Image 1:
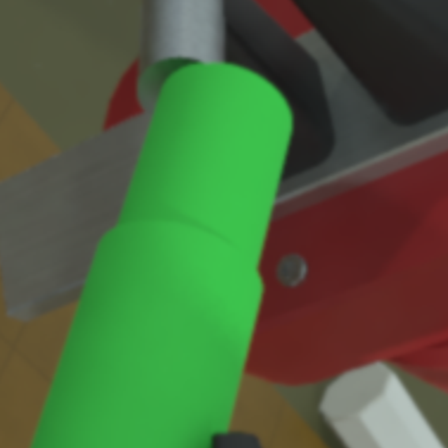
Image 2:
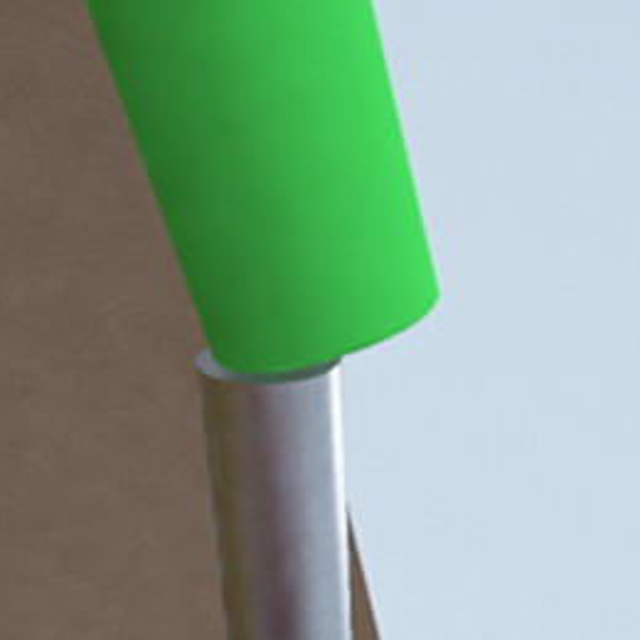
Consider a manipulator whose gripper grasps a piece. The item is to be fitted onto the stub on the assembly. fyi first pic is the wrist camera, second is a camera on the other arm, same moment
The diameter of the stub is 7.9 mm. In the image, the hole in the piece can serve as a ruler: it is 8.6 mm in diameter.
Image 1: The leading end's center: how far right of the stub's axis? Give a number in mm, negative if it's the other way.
4
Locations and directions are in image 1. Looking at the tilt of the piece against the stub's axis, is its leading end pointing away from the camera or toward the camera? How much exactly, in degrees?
Toward, 7°
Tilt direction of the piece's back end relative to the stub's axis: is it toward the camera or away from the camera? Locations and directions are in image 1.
Away
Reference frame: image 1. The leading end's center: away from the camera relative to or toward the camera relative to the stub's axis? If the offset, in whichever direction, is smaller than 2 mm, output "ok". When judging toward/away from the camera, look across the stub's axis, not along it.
ok
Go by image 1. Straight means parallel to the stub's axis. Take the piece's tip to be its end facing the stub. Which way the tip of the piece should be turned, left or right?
It should be turned to the left.
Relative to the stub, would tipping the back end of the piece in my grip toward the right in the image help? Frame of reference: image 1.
Yes
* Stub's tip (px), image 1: (180, 93)
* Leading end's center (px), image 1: (226, 112)
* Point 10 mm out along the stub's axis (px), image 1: (179, 171)
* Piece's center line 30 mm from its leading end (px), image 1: (141, 402)
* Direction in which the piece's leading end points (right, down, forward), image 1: [0.21, -0.88, 0.43]
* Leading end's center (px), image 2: (327, 328)
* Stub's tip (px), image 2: (269, 358)
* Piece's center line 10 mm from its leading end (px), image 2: (264, 116)
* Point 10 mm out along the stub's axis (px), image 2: (254, 156)
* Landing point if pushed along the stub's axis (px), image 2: (328, 373)
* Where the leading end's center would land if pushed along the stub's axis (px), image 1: (225, 94)
